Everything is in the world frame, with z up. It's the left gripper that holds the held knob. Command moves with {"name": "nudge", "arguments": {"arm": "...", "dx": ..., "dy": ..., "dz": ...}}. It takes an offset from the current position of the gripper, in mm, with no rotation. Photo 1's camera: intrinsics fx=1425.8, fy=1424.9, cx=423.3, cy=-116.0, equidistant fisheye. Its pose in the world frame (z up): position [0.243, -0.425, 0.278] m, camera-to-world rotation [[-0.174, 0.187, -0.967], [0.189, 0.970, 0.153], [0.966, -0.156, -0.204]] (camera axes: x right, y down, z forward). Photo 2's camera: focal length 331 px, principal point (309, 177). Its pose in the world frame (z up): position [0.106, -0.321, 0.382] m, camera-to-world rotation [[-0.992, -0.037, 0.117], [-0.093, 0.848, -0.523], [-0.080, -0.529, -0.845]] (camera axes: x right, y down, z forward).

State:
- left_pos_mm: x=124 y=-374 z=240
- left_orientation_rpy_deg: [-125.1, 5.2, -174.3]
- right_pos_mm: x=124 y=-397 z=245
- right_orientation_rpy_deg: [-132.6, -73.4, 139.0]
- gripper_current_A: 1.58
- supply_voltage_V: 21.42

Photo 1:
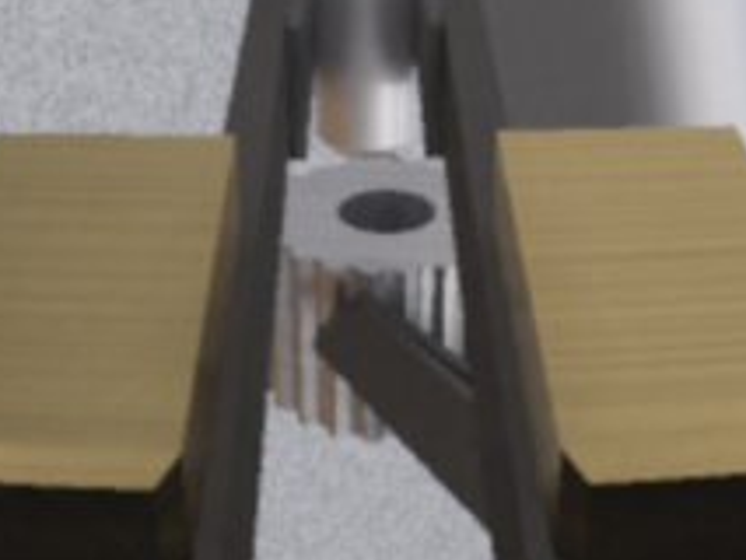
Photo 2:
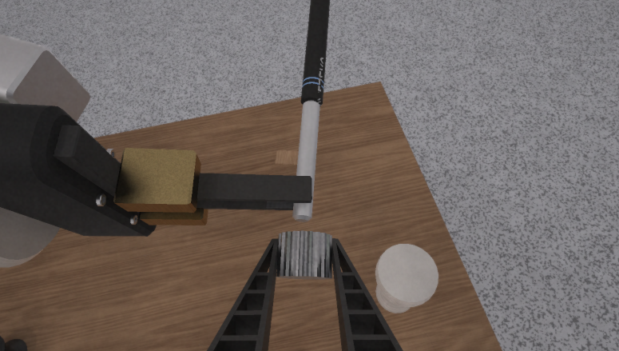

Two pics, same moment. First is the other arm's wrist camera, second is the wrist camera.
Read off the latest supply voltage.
21.42 V
